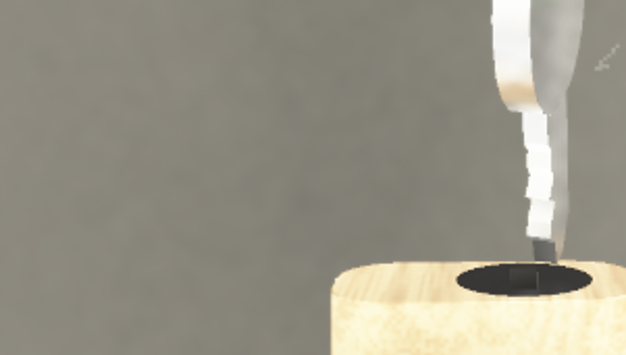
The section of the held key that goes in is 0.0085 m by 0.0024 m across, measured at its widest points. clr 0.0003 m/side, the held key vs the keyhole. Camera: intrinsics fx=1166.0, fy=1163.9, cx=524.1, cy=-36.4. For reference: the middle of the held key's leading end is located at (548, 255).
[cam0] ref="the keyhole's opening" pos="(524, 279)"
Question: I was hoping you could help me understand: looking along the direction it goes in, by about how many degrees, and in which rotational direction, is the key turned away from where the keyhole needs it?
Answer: 17.5° clockwise
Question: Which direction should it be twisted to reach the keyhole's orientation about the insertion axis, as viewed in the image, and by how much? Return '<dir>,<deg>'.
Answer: counterclockwise,17.5
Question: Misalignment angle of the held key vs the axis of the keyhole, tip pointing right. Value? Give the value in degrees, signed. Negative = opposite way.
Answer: 1.0
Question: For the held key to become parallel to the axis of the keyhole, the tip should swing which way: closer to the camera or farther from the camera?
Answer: Closer
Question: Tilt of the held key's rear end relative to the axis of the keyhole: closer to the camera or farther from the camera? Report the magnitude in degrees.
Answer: 19.8° closer
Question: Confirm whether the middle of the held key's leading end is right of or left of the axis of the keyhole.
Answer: Right
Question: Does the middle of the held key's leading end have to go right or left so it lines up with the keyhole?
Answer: Left
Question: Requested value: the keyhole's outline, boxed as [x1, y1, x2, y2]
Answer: [509, 268, 540, 290]
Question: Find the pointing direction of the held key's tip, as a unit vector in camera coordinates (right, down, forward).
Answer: [0.02, 0.95, 0.31]
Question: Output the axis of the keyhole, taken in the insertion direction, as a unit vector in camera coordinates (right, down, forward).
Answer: [0.00, 1.00, -0.03]
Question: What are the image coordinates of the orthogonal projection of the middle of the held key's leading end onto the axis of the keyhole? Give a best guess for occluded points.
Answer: (524, 256)
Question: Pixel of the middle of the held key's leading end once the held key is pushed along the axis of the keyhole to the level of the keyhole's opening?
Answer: (548, 278)
